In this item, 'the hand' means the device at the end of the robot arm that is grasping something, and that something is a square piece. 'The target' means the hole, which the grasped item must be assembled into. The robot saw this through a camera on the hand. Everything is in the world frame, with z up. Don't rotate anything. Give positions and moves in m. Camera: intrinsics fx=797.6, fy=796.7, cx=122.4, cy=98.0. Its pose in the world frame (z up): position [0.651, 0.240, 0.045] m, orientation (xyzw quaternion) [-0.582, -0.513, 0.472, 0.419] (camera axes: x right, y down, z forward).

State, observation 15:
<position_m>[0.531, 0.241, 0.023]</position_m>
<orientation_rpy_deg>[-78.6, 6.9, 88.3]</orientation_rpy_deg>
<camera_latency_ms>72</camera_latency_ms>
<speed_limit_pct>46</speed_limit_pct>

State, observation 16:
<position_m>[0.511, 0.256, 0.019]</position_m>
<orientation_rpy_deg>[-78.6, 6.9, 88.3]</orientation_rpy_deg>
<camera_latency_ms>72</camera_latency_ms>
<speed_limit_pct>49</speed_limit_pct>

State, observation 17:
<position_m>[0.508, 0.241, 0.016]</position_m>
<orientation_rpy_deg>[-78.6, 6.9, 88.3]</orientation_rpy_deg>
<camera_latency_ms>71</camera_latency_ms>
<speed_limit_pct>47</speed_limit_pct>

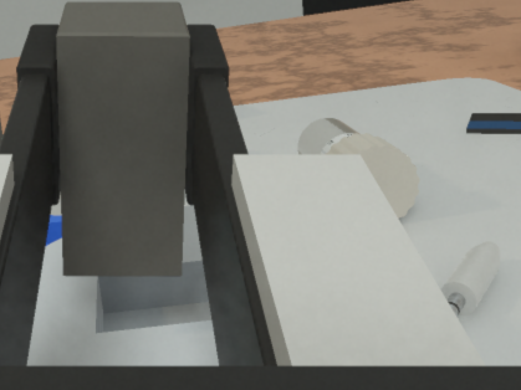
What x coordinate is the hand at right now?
0.508 m
